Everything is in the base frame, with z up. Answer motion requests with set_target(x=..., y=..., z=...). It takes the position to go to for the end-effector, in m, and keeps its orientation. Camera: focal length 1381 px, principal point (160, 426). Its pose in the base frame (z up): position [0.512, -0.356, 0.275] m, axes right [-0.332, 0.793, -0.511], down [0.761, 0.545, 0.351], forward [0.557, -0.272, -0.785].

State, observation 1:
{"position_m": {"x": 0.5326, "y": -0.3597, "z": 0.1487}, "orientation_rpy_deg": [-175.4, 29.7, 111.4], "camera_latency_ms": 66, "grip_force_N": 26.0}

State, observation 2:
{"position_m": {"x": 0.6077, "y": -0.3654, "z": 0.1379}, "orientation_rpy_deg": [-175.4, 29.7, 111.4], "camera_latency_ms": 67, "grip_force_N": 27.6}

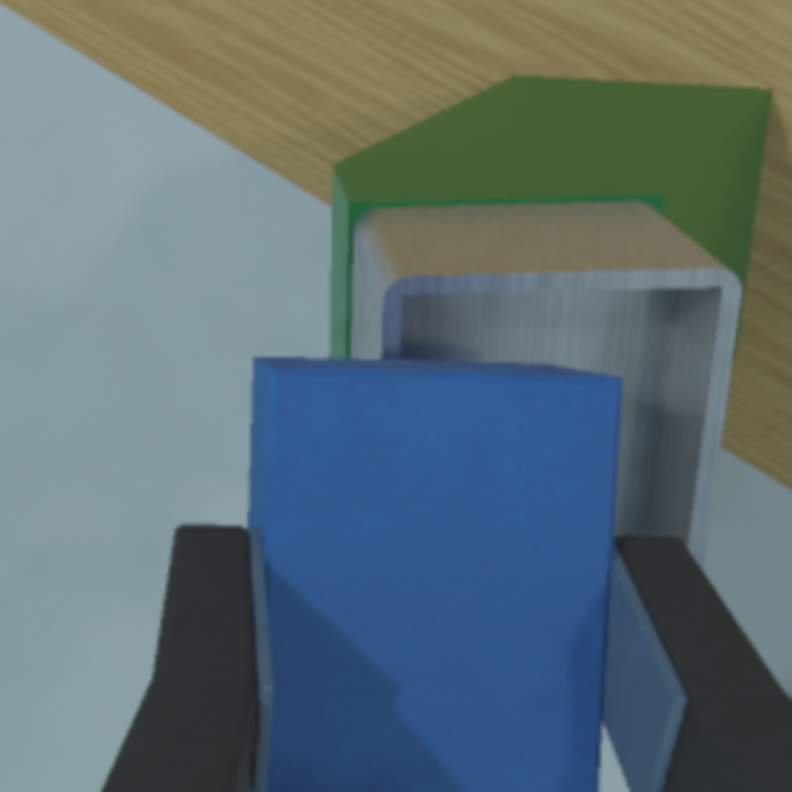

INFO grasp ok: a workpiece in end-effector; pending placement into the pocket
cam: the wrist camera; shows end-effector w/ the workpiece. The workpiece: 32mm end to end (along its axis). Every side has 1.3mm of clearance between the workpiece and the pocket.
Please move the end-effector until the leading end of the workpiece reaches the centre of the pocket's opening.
set_target(x=0.5958, y=-0.3543, z=0.1192)

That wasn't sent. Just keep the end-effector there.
set_target(x=0.6077, y=-0.3654, z=0.1379)
